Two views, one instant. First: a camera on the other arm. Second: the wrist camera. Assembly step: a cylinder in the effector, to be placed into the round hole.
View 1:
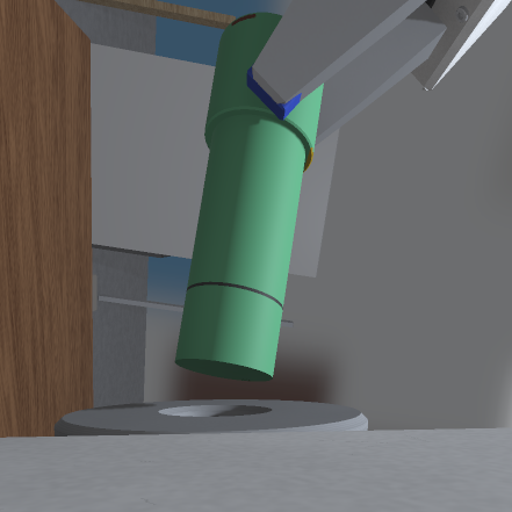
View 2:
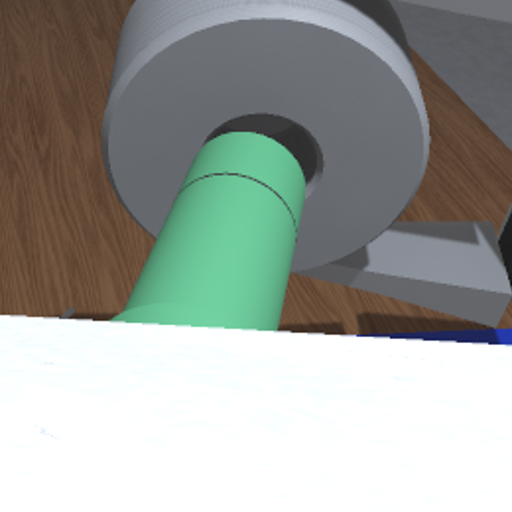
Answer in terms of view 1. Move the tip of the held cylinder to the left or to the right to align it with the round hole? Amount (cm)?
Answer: Left, 0.26 cm

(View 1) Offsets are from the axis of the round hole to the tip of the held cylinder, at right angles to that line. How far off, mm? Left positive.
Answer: -2.6 mm

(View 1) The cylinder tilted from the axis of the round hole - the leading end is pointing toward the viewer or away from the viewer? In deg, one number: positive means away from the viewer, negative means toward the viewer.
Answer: -10

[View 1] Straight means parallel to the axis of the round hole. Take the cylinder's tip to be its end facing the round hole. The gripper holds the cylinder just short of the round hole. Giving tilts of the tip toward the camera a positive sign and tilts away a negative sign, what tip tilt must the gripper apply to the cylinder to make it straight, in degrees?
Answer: -10°

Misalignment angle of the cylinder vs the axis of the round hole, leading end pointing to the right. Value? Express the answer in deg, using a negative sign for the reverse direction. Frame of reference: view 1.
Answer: -10

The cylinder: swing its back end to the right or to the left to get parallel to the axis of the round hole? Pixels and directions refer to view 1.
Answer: Left

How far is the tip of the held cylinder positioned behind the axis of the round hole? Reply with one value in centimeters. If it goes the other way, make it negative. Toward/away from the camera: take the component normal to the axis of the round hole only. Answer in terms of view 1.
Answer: 0.40

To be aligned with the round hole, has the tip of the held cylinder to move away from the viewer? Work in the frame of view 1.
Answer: No

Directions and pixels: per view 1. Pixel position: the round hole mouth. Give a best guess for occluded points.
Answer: [216, 410]

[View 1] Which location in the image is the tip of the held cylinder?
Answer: [224, 371]

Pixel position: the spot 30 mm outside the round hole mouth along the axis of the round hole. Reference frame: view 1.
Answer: [214, 308]

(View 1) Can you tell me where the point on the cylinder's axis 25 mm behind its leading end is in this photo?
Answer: [236, 292]

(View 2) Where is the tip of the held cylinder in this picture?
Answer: [247, 186]

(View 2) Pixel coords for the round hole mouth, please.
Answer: [261, 166]

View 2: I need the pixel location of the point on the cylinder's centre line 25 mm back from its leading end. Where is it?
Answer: [230, 238]

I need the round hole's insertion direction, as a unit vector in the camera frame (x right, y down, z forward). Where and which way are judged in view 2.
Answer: [-0.07, -0.75, 0.65]

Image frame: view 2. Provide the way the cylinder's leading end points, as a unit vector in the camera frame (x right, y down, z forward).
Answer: [0.09, -0.61, 0.78]

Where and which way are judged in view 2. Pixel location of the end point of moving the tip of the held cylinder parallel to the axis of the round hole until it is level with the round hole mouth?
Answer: [247, 158]

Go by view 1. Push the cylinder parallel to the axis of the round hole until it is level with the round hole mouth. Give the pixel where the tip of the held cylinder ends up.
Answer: [225, 408]

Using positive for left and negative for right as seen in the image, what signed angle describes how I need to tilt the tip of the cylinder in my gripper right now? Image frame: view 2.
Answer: 9°

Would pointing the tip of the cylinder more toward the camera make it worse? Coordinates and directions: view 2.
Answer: No

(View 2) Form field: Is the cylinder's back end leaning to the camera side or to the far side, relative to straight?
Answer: The back end leans 11° to the camera side.
